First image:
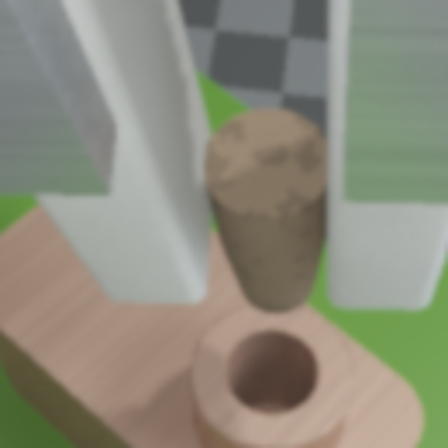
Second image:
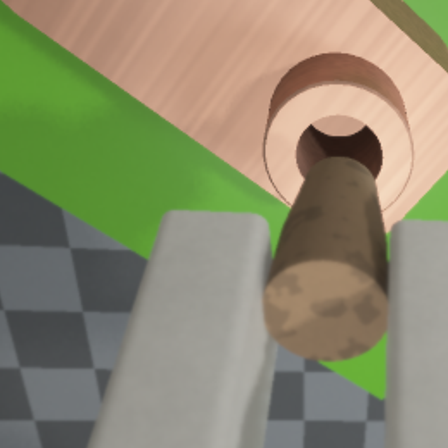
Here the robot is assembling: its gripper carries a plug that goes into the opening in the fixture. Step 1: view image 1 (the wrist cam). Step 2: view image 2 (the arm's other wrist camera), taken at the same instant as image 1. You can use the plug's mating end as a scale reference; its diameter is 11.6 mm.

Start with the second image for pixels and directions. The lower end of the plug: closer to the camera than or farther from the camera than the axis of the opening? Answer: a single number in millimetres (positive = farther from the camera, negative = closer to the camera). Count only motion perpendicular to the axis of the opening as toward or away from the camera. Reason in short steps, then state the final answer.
The second image: leading end at (340, 190), opening at (339, 157)
The first image: leading end at (277, 280), opening at (272, 371)
Let g be the gap along the axis, d the offset away from the second image's camera, and s the offset to the right in the second image
s ≈ 0.0 mm
In the second image it looks 3.9 mm out along the axis: 0.38 g + 0.93 d = 3.9
In the first image it looks 10.6 mm out along the axis: 0.43 g - 0.9 d + 0.02 s = 10.6
Solving: g = 18.0 mm, d = -3.2 mm
Final answer: -3.2

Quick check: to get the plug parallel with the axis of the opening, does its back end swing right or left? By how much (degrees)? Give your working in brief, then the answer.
Leading end at (340, 190)
20 mm back along its center line: (329, 287)
If it were straight, that would be at (342, 275)
The difference has a component of 14.0 px left
At about 10.08 px/mm, that's 14.0 / 10.08 = 1.4 mm
Its back end leans asin(1.4 / 20) = 4° that way, so its leading end points right
Final answer: Right, 4°

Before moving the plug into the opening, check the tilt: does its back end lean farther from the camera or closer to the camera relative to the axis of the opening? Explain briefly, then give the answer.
If it were straight, the plug would be seen about 25° from end-on
It's seen about 29° from end-on
Its back end leans 29 - 25 = 4° farther from the camera, so its leading end points closer to the camera
Final answer: Farther
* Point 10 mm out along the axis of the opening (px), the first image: (274, 335)
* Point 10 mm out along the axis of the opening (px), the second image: (340, 187)
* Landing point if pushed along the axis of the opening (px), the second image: (339, 136)
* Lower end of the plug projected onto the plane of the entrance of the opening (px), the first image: (273, 349)

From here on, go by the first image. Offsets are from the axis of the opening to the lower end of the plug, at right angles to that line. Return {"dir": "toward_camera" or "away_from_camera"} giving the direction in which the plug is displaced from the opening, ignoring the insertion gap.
{"dir": "away_from_camera"}

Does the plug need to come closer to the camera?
Yes.
